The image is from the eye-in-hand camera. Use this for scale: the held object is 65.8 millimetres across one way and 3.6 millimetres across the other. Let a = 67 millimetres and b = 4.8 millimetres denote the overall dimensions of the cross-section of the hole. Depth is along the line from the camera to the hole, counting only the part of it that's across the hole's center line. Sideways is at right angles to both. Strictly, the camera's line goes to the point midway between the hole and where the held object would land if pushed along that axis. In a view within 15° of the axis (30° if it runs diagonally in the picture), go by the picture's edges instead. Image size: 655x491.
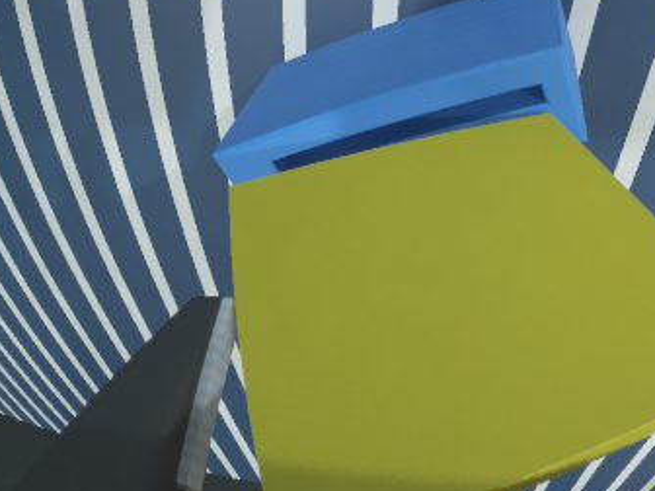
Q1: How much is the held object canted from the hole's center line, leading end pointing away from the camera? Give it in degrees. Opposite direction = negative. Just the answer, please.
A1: 12
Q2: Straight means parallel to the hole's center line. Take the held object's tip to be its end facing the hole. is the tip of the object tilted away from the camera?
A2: yes
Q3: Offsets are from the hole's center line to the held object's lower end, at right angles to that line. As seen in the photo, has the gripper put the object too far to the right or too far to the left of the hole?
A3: It has put it too far to the right.
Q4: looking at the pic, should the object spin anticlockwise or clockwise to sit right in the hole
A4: anticlockwise
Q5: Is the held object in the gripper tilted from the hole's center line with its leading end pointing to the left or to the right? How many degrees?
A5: 22° left
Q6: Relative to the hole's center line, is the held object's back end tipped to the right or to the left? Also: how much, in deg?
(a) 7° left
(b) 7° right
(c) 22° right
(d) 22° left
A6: c
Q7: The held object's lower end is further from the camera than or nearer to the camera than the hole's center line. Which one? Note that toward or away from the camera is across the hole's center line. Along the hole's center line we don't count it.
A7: nearer
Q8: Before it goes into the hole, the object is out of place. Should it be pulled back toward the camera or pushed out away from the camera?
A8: Pushed out
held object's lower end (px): [396, 151]
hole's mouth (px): [397, 133]
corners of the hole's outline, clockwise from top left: [271, 162], [540, 85], [546, 104], [280, 177]
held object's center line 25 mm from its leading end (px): [435, 227]
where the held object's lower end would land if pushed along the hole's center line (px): [409, 108]
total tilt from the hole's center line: 25°
